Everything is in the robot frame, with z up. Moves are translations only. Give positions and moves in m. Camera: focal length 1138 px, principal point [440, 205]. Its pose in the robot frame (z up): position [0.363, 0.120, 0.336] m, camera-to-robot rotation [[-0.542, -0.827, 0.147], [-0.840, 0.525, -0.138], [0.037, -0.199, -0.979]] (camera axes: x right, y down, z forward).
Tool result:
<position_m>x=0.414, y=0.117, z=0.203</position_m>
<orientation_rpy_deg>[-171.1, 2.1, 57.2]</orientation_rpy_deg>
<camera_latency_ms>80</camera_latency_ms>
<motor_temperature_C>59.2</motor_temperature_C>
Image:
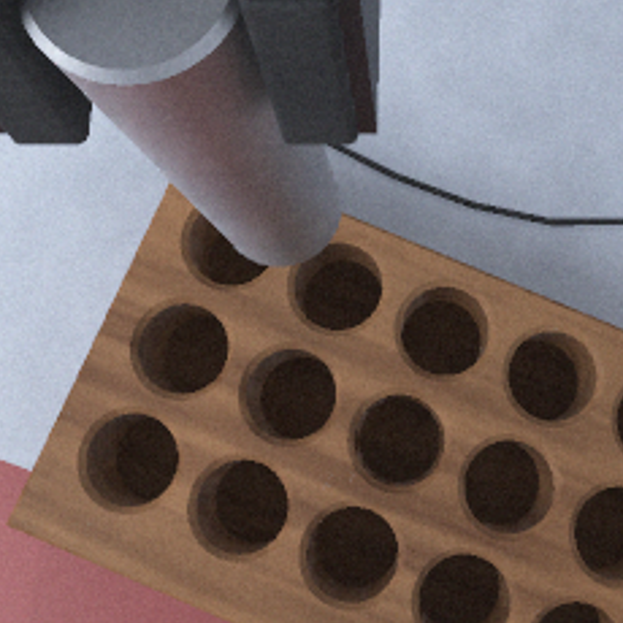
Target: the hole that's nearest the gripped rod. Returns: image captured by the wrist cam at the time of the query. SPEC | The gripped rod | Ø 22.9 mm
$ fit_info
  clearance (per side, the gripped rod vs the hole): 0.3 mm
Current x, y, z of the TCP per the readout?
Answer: x=0.414, y=0.117, z=0.203
